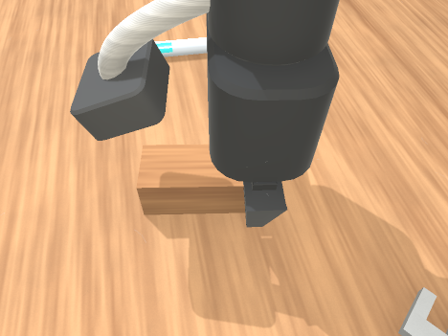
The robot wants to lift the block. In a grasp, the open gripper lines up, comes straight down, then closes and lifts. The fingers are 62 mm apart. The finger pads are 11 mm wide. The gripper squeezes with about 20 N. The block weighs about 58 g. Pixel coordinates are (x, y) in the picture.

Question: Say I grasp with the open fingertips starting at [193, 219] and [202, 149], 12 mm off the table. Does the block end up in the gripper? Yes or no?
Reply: Yes
